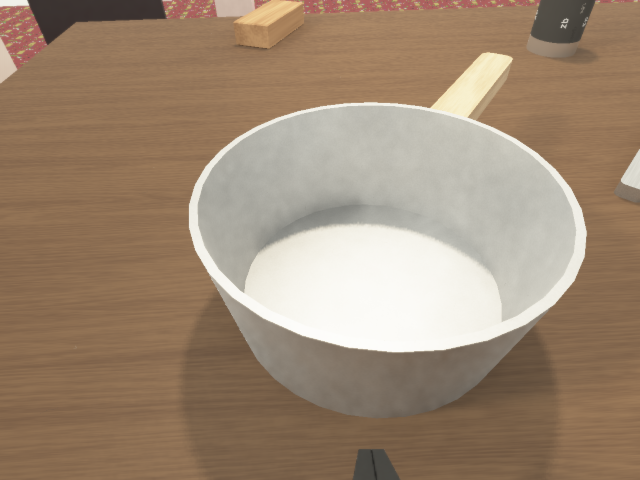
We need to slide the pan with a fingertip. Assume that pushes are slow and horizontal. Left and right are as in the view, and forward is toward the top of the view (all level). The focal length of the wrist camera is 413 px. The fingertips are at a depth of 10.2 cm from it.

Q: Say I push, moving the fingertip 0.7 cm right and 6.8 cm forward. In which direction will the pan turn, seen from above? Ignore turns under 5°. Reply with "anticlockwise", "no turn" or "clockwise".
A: no turn

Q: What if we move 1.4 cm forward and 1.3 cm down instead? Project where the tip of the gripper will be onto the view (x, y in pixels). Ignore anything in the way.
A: (363, 430)

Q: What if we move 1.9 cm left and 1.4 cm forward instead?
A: (296, 411)
